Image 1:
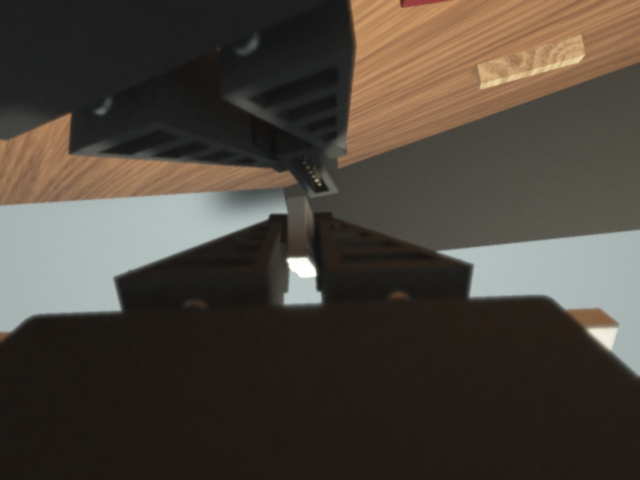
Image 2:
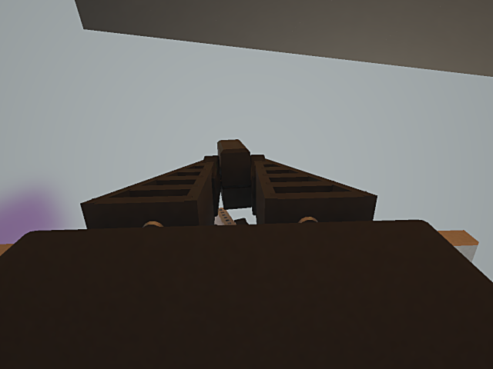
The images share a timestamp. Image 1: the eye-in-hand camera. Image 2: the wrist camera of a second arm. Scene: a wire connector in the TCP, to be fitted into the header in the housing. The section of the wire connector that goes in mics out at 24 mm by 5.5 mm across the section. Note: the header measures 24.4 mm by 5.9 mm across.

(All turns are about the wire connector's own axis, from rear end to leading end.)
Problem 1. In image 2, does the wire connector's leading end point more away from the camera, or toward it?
Toward
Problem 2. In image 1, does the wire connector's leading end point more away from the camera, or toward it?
Away
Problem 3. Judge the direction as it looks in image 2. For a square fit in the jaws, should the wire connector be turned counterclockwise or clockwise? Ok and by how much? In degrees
Counterclockwise, 8°
